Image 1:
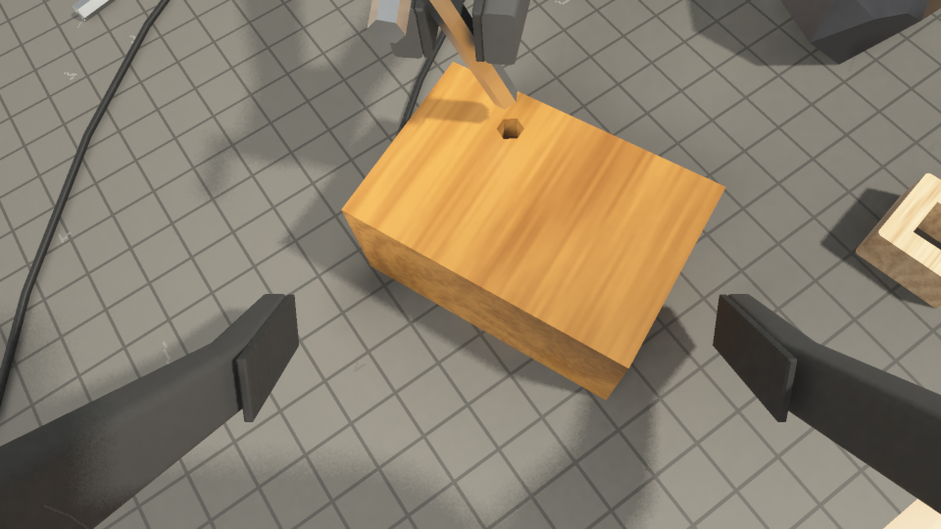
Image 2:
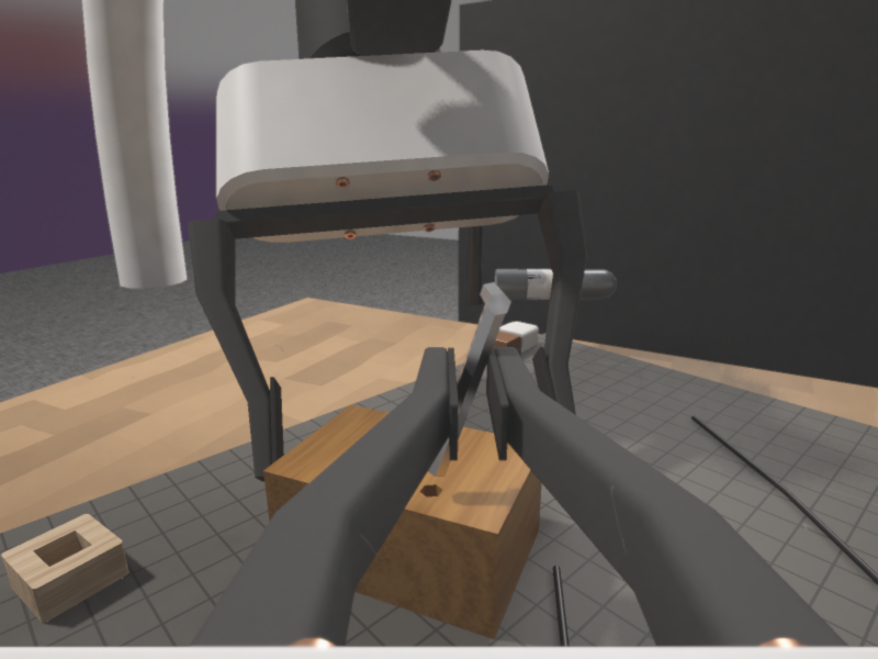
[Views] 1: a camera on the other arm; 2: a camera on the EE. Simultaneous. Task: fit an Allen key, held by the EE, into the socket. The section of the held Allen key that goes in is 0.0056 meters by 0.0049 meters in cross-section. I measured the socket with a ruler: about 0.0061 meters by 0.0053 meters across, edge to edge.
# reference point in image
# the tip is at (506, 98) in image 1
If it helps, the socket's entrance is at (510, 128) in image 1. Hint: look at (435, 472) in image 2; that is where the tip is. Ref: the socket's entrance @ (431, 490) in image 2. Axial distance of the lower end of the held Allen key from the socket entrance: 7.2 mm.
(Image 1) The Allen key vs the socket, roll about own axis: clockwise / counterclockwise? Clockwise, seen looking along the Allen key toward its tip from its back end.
Counterclockwise

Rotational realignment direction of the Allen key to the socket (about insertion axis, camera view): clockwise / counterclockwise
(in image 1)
clockwise

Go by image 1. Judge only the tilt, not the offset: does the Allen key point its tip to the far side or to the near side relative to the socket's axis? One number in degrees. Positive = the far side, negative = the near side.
4

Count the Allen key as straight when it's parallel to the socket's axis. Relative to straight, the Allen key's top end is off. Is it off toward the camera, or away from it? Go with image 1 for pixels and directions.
toward

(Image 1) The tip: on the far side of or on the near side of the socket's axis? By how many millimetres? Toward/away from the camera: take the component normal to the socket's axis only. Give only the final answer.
Far side, 3 mm

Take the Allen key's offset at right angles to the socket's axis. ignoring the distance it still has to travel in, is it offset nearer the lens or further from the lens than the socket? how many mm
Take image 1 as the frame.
further from the lens, 3 mm

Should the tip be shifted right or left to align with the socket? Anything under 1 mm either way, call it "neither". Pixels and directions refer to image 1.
neither

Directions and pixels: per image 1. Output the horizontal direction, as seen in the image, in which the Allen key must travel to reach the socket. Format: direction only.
right

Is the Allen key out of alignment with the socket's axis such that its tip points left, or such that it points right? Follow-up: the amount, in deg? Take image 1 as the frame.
Right, 20°

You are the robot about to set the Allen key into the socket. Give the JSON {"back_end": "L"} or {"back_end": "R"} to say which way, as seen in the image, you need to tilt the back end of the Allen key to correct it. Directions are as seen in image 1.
{"back_end": "R"}
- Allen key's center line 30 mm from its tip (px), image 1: (446, 8)
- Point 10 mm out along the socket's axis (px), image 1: (510, 100)
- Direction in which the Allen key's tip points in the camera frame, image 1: [0.40, 0.28, 0.87]
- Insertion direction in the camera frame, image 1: [0.06, 0.37, 0.93]
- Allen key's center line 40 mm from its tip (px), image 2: (489, 324)
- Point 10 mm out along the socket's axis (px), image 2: (430, 456)
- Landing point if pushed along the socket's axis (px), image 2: (435, 496)
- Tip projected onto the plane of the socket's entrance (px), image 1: (506, 118)

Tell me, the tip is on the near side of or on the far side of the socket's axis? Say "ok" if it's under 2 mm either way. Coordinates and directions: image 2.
Near side

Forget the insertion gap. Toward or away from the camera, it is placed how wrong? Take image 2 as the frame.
Too much toward the camera
